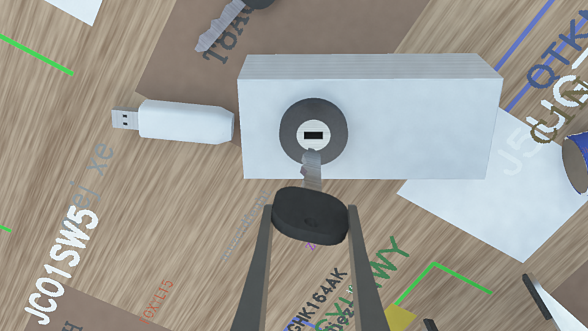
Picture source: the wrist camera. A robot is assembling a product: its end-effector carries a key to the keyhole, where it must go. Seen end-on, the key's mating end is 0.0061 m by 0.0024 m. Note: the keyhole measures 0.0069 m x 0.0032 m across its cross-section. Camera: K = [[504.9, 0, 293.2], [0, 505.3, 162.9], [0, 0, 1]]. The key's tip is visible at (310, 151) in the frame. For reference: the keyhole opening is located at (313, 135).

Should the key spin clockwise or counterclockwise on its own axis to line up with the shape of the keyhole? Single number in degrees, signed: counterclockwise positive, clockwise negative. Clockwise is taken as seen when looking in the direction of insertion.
+15

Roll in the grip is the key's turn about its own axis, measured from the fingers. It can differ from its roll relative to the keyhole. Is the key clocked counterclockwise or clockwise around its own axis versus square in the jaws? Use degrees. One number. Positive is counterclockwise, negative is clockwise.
-15

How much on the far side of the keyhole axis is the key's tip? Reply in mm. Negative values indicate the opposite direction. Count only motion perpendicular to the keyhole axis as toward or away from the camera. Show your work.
Tip at (310, 151), keyhole at (313, 135)
Gap along the axis ≈ 15.6 mm
Pushed straight in, it lands at (310, 132)
Its miss has a component of 3.4 px toward the camera
Scale that way ≈ 2.56 px/mm
Offset = 3.4 / 2.56 = 1.3 mm
Final answer: -1.3

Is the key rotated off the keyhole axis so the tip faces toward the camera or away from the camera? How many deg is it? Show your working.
If it were straight, the key would be seen about 26° from end-on
It's seen about 26° from end-on
Its tail end leans 26 - 26 = 0°
Final answer: 0 degrees
